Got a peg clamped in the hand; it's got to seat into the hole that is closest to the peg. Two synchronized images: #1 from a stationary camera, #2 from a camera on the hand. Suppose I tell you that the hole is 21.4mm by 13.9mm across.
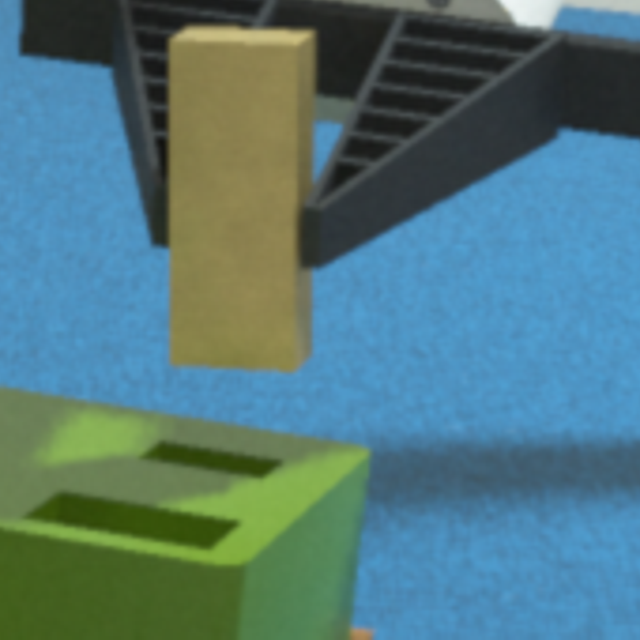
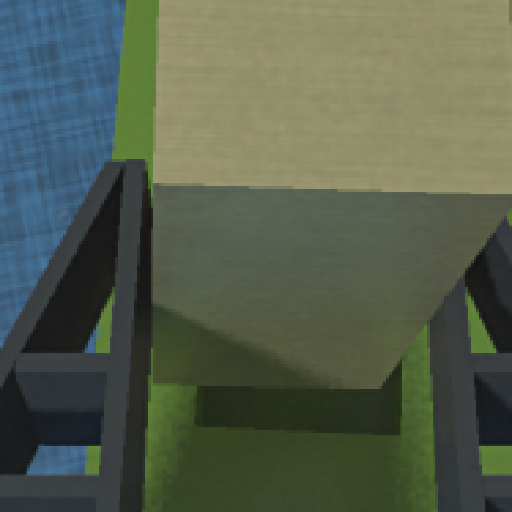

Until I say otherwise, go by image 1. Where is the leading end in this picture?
[240, 359]
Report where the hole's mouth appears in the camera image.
[211, 459]
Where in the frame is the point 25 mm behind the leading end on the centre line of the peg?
[241, 208]
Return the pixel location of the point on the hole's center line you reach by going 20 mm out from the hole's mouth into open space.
[224, 339]
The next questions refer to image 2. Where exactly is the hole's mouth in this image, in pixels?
[300, 364]
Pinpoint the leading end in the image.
[266, 315]
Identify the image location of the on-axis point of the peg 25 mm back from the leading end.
[291, 232]
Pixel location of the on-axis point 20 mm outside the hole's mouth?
[302, 322]
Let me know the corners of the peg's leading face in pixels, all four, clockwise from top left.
[155, 244], [375, 250], [378, 389], [151, 384]
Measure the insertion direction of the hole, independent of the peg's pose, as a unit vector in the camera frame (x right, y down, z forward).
[0.00, 0.29, 0.96]
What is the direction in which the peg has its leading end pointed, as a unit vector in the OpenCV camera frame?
[-0.09, 0.32, 0.94]
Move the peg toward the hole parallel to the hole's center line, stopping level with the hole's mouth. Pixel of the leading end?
[268, 353]
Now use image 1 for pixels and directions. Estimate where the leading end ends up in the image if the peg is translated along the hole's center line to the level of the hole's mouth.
[229, 464]
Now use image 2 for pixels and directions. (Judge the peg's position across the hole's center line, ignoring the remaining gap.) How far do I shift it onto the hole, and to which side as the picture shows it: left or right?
3.3 mm to the right
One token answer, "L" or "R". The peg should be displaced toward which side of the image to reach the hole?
R
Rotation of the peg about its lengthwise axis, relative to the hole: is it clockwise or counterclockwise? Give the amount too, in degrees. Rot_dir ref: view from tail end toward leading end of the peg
2.7° counterclockwise
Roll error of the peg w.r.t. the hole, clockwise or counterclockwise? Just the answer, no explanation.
counterclockwise
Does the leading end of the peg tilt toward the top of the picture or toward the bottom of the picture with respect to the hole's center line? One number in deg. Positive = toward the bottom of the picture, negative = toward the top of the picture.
1.8
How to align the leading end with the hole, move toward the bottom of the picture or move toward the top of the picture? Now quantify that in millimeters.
1.2 mm down
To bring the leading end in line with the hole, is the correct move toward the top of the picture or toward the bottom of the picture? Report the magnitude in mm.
1.2 mm down
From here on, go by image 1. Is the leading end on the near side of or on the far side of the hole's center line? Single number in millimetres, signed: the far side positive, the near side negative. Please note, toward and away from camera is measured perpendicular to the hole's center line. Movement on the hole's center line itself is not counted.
-1.9
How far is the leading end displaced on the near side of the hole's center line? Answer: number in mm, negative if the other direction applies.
1.9
